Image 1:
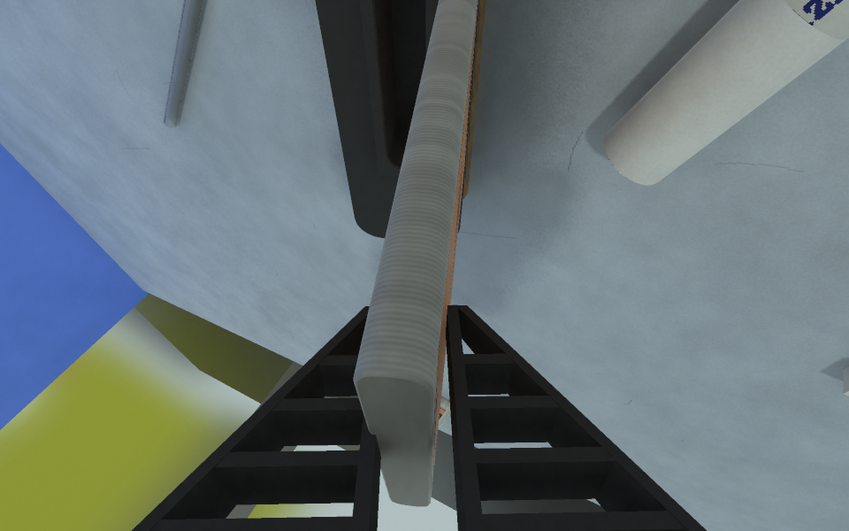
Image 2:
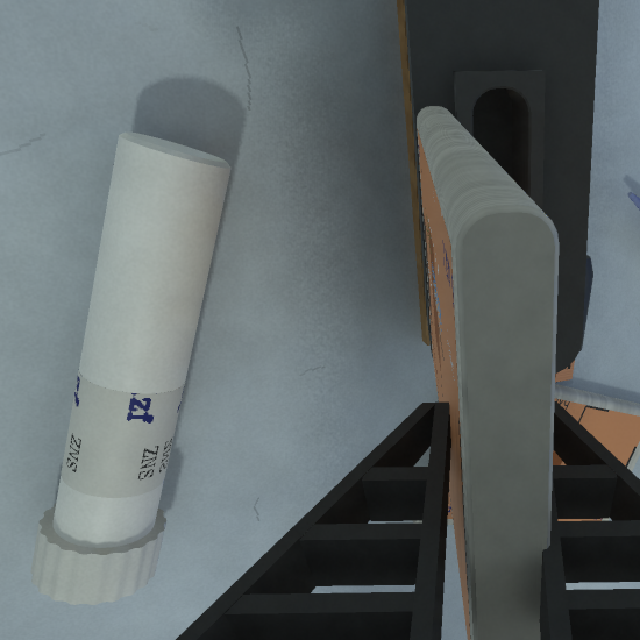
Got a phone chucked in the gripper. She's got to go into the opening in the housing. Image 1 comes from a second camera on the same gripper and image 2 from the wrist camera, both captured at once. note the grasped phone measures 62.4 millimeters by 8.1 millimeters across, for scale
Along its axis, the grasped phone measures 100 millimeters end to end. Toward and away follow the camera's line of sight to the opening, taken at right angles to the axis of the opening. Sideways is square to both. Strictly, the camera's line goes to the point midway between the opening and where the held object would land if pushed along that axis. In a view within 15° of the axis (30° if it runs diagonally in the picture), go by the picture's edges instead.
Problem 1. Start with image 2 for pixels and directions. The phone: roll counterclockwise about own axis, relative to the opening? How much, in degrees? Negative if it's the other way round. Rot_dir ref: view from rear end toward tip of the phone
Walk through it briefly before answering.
Across its tip, its midline runs from (426, 244) to (456, 242)
Matched to the opening, that would run from (426, 244) to (456, 242)
So it's rolled about 0°
Final answer: 0

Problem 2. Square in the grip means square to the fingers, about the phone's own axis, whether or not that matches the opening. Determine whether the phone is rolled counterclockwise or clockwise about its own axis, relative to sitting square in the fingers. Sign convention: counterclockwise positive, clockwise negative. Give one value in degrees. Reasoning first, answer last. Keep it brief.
Across its tip, its midline runs from (426, 244) to (456, 242)
Square in the fingers, that would run from (426, 244) to (456, 243)
So it's rolled about 1° counterclockwise
Final answer: 1
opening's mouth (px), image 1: (403, 77)
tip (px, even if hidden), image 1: (456, 84)
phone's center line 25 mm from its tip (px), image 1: (448, 141)
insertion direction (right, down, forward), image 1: [0.12, -0.79, 0.61]
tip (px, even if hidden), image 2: (441, 243)
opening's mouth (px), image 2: (502, 234)
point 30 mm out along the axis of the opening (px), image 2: (525, 273)
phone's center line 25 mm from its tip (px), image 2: (449, 276)
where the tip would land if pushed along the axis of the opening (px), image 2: (440, 240)
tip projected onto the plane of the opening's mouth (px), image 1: (457, 79)
